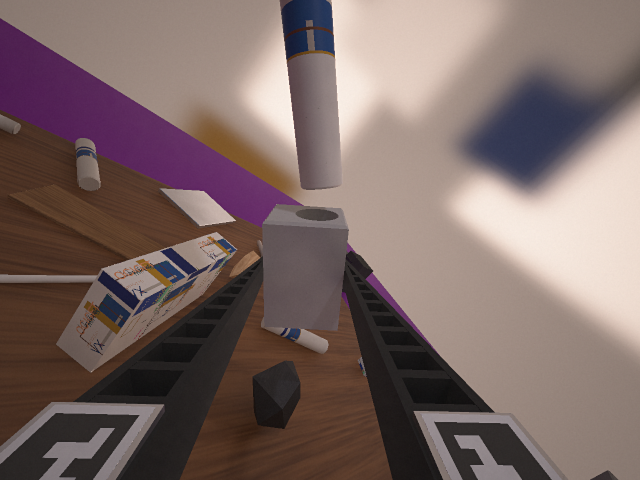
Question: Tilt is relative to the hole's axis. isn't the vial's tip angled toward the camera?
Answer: yes
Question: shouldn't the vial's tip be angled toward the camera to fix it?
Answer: no
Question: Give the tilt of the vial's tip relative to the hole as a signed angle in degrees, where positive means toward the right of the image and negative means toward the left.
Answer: +9°
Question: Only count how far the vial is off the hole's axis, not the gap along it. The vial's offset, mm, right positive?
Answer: 1.5 mm
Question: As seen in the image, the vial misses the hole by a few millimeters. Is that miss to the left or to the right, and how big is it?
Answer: To the right, 1.5 mm
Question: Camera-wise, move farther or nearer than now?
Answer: Nearer
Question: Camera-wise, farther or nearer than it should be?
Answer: Farther
